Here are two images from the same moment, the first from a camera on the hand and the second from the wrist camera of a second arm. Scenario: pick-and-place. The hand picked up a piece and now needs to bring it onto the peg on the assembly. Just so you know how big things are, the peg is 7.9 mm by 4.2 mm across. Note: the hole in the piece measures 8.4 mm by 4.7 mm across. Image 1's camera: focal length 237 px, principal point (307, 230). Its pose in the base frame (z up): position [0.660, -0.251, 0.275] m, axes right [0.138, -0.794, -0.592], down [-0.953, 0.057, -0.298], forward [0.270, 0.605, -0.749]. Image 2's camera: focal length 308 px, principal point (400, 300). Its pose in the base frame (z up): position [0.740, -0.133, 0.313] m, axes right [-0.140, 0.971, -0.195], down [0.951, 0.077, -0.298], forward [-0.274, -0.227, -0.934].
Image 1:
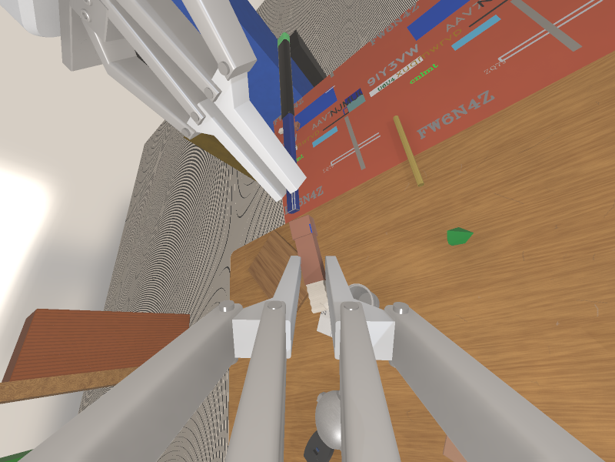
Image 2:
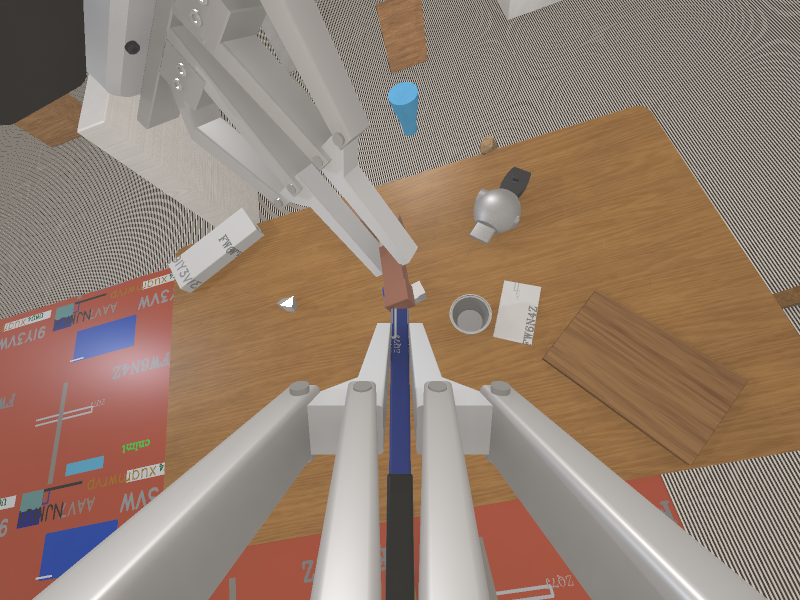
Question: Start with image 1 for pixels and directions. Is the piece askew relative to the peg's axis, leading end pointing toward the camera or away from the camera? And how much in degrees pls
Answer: Away, 3°
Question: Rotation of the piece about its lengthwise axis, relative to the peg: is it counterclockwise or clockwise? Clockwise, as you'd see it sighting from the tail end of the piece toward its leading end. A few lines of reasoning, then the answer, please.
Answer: Across its leading end, its midline runs from (291, 223) to (311, 216)
Matched to the peg, that would run from (294, 224) to (308, 215)
So it's rolled about 26° clockwise
So: Clockwise
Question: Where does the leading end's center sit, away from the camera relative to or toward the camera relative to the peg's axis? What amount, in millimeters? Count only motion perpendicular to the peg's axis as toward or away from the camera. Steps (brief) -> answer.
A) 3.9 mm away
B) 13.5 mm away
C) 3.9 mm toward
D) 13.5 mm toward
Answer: Image 1: leading end at (301, 219), peg at (293, 211)
Image 2: leading end at (400, 306), peg at (399, 310)
Let g be the gap along the axis, d the offset away from image 1's camera, and s the offset to the right in image 1
s ≈ 4.1 mm
In image 1 it looks 5.2 mm out along the axis: 0.94 g + 0.35 d - 0.01 s = 5.2
In image 2 it looks 0.2 mm across the axis (right is positive): 0.75 d - 0.66 s = 0.2
Solving: g = 4.1 mm, d = 3.9 mm
So: A
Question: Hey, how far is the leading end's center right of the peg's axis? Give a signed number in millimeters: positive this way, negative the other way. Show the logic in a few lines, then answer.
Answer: Leading end at (301, 219), peg at (293, 211)
Gap along the axis ≈ 4.1 mm
Pushed straight on, it lands at (300, 213)
Its miss has a component of 7.1 px right
Scale that way ≈ 1.73 px/mm
Offset = 7.1 / 1.73 = 4.1 mm
So: +4.1
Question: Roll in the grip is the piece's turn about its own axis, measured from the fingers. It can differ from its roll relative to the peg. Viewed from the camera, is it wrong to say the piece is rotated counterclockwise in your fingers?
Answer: No
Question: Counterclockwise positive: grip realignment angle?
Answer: -21°
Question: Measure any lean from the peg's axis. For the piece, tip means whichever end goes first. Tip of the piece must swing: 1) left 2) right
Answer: 2
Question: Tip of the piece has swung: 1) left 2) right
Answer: 1
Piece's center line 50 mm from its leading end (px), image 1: (322, 308)
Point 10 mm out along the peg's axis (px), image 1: (294, 228)
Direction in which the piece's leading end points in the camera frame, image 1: [-0.23, -0.92, 0.31]
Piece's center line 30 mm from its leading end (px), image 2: (392, 256)
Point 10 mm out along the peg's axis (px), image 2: (399, 290)
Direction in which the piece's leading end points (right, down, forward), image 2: [0.14, 0.86, -0.50]
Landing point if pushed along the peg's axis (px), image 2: (400, 314)
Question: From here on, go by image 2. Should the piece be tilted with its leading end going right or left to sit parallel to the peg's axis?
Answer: Left
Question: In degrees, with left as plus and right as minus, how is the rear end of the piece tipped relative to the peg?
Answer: +8°
